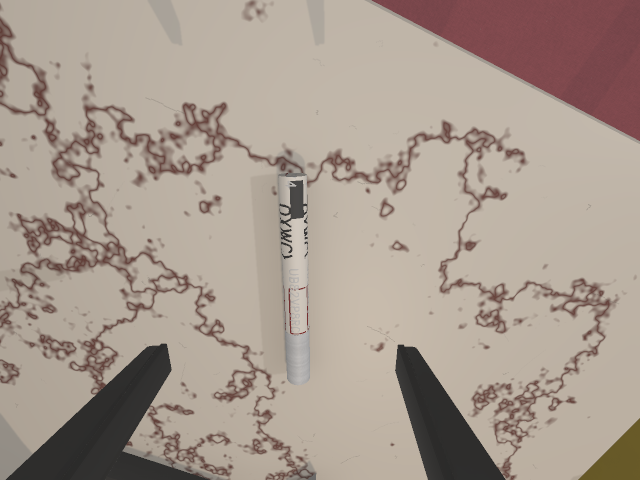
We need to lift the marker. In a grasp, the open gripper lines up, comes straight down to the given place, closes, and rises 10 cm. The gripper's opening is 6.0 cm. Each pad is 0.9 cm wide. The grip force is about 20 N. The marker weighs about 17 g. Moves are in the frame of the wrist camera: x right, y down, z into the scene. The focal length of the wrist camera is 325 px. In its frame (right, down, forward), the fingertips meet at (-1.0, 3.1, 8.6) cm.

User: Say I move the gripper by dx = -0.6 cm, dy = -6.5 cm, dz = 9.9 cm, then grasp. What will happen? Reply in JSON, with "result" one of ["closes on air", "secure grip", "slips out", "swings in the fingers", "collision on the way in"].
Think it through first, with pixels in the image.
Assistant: Open fingertips: (239, 179) and (345, 179)
Their height above the table: 0.5 cm
Way in: clear.
The fingers overlap it by 1.1 cm from their tips.
Width at the pads: 1.5 cm
Once gripped, the pads press on it head-on.
Weight: about 17 g
Center of mass: (295, 287), 6.8 cm horizontally from the middle of where it's gripped
The pads can hold that.
Answer: {"result": "secure grip"}
